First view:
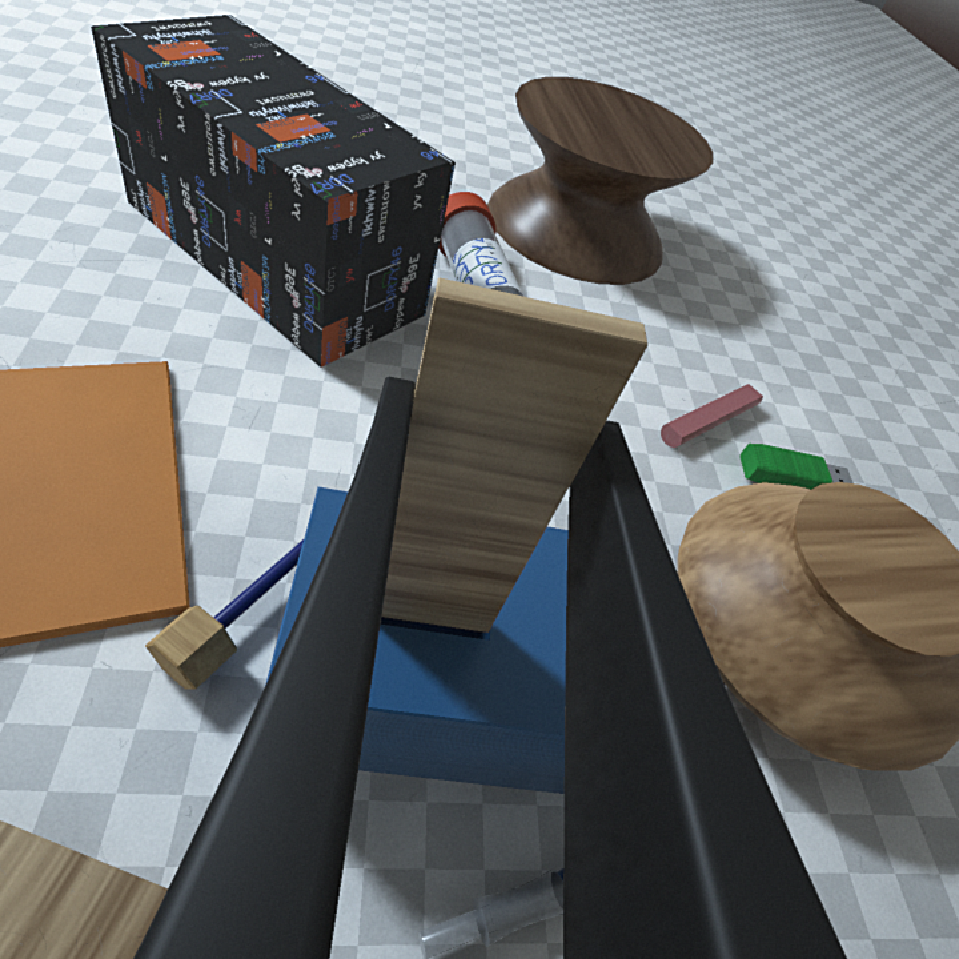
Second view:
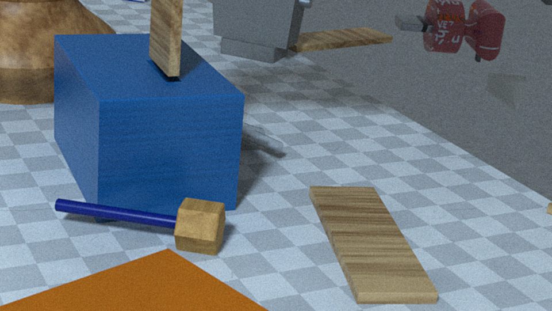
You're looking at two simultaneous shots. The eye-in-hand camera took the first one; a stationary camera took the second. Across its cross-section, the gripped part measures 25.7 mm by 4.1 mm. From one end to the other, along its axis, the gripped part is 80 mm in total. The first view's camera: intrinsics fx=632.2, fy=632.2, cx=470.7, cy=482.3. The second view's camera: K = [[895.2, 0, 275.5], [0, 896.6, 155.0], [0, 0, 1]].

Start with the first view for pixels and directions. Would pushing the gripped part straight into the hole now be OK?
Yes. It's lined up and straight, so slide it straight in.
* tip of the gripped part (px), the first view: [430, 615]
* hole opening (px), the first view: [429, 619]
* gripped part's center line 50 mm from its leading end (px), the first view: [484, 470]
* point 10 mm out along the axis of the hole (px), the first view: [437, 597]
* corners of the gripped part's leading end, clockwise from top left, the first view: [372, 597], [488, 615], [488, 632], [369, 615]
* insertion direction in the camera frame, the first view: [-0.22, 0.61, 0.77]
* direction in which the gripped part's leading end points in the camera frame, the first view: [-0.22, 0.61, 0.77]
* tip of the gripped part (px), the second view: [163, 66]
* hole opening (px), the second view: [163, 70]
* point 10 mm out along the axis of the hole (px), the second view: [164, 44]
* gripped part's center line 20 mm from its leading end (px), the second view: [166, 12]
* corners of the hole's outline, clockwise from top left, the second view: [145, 60], [160, 59], [181, 81], [166, 82]
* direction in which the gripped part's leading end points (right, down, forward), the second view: [-0.09, 0.93, 0.37]
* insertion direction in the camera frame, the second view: [-0.09, 0.93, 0.37]
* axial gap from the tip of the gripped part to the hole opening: 1.7 mm
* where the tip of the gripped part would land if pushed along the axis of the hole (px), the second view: [163, 70]
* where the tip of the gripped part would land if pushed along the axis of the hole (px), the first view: [429, 619]
